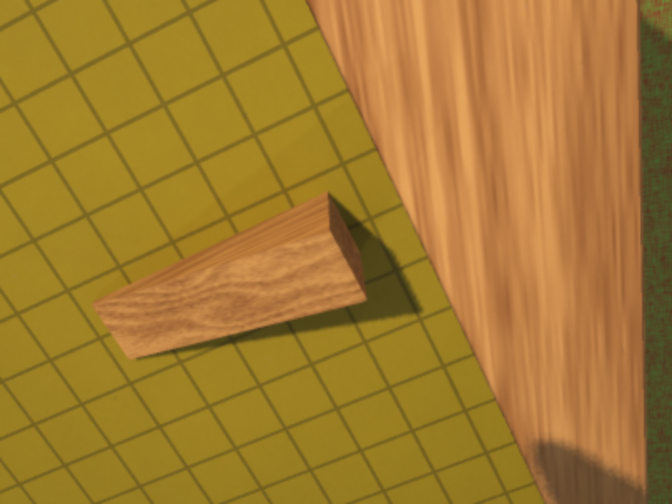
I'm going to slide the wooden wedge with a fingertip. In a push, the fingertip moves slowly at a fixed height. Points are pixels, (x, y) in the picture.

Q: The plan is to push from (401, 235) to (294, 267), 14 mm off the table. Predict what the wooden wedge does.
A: It slides along with almost no turn.
